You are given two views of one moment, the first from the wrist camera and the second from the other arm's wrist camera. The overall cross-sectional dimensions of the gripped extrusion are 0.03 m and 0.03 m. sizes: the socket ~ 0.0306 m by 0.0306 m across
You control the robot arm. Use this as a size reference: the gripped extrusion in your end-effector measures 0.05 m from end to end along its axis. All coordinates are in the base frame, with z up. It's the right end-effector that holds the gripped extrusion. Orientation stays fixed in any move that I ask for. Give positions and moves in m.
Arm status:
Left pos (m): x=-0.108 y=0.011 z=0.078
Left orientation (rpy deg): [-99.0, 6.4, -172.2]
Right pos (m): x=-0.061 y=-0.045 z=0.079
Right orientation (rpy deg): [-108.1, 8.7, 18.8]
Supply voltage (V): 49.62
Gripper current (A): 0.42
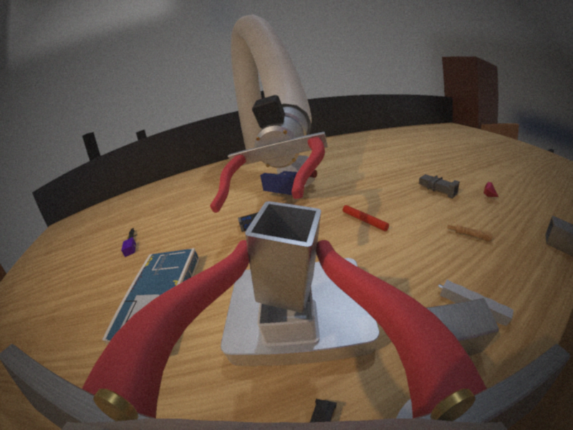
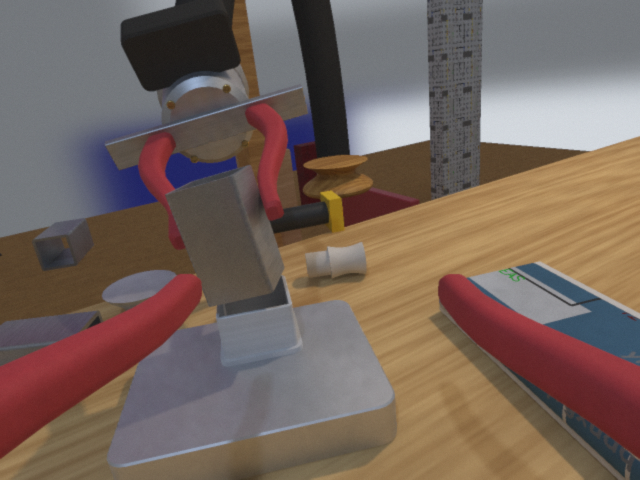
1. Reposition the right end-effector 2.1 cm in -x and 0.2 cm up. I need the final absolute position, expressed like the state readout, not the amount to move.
x=-0.082 y=-0.045 z=0.081
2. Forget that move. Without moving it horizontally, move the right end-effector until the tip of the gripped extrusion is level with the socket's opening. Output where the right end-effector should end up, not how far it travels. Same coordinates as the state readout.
x=-0.061 y=-0.045 z=0.072
